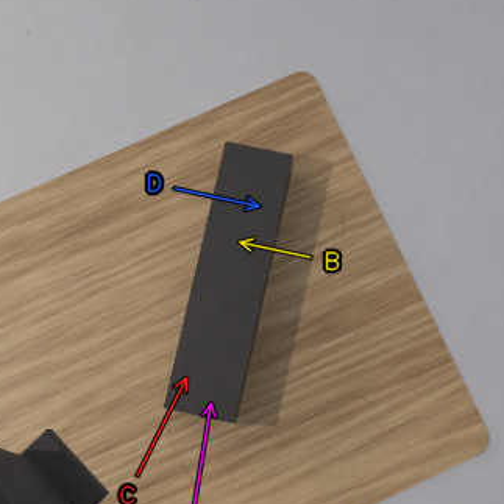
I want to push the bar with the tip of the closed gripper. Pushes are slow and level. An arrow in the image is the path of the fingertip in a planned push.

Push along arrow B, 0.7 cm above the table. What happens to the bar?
It slides, and turns counterclockwise by about 25° (seen from above).
